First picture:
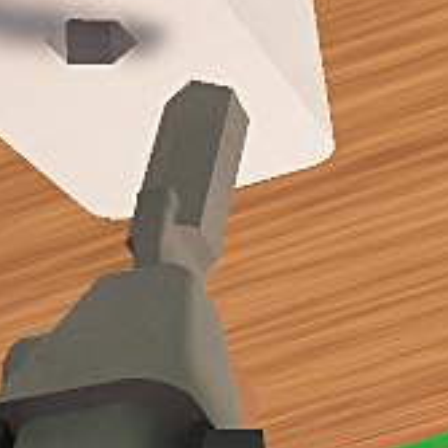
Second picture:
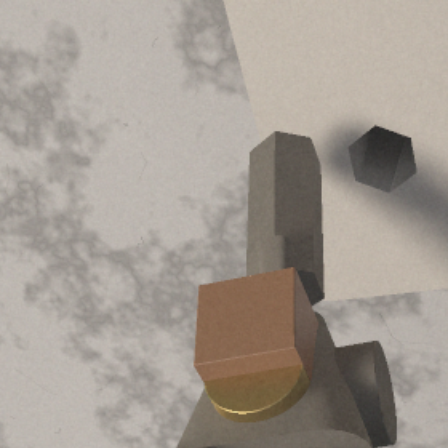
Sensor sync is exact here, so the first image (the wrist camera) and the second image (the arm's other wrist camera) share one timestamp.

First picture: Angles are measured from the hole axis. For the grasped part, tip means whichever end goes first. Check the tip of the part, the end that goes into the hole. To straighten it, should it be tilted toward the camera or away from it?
Toward the camera

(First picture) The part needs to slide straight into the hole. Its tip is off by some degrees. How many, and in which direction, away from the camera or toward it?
17 degrees, away from the camera.

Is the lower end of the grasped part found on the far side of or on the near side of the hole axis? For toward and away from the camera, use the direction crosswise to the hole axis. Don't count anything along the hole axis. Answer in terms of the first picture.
Far side

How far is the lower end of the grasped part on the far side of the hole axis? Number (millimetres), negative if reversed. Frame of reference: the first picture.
1.4

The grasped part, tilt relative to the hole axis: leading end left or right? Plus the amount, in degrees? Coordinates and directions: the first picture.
Right, 14°

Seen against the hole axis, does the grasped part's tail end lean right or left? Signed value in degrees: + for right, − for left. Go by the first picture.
-14

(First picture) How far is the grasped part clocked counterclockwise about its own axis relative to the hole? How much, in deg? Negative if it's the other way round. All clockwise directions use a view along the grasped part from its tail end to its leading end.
0

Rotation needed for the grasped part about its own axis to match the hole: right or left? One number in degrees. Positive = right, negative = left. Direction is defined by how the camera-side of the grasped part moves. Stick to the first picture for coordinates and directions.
0

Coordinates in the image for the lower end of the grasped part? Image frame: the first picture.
(208, 109)

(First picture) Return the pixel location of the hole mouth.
(91, 42)

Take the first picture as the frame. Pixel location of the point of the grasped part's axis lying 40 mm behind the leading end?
(134, 399)

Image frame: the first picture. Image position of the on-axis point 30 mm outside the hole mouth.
(108, 292)

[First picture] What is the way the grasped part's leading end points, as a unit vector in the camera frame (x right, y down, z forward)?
[-0.02, -0.69, 0.73]

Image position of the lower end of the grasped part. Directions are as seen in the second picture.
(285, 156)

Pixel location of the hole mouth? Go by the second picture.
(382, 159)

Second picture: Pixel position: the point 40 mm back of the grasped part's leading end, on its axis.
(285, 431)

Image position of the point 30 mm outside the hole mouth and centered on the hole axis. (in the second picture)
(347, 274)

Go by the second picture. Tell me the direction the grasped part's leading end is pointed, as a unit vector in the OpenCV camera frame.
[0.00, -0.81, 0.59]

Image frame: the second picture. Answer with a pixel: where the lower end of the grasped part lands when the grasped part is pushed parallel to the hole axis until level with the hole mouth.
(298, 129)

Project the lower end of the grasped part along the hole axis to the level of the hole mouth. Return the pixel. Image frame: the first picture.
(201, 43)
